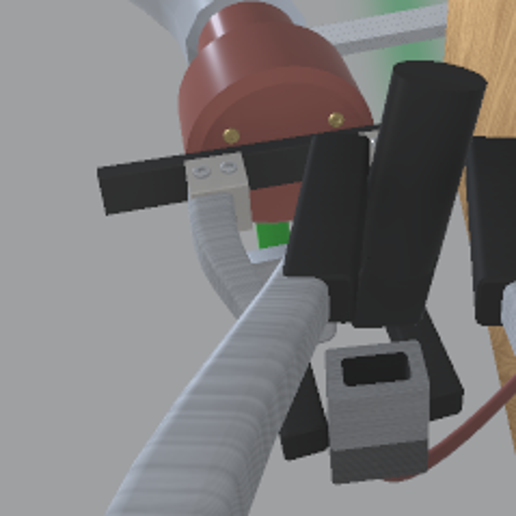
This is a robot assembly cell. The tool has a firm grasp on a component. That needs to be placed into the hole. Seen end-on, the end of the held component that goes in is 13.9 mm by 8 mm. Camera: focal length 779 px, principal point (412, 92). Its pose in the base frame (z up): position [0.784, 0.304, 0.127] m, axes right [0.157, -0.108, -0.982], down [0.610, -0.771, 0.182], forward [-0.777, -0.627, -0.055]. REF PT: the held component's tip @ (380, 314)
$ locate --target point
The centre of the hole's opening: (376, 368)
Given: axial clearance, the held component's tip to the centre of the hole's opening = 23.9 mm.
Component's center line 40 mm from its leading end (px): (427, 126)
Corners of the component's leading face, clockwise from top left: (344, 301), (406, 300), (417, 326), (352, 328)
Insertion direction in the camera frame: [-0.01, 0.92, 0.40]
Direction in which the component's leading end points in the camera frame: [-0.21, 0.89, 0.39]
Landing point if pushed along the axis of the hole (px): (381, 410)
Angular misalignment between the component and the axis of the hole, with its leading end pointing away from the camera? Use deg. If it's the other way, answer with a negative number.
1
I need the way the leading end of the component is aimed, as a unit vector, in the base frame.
[0.21, -0.91, 0.35]
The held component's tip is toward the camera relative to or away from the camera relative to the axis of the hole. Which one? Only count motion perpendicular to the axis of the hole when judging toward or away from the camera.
Toward
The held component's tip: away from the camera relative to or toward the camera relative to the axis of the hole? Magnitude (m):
Toward, 0.0115 m
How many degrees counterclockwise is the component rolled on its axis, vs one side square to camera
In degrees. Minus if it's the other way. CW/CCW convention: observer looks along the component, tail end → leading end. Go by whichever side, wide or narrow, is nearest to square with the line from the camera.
24
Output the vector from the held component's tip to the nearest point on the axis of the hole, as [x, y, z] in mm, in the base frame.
[-11.2, -2.9, 0.0]
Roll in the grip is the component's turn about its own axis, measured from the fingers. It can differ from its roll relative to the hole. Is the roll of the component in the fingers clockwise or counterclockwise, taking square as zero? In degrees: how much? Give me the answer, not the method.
Counterclockwise, 18°
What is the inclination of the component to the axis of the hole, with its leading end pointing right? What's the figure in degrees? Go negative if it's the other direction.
-11
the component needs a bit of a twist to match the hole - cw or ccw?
cw
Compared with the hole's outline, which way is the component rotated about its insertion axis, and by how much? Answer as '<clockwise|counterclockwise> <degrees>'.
counterclockwise 8
